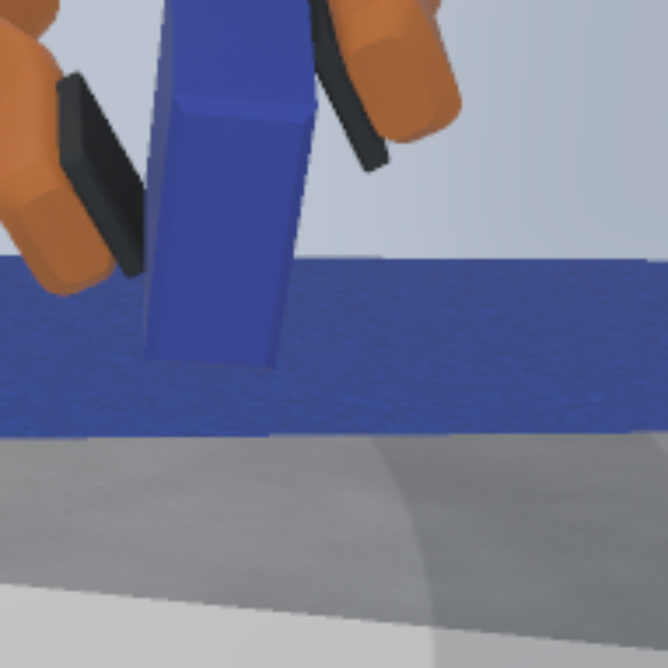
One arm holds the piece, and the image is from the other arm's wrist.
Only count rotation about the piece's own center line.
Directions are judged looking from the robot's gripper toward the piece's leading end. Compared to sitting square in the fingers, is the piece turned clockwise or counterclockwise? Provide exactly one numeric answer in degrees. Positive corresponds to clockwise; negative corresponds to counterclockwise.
-31
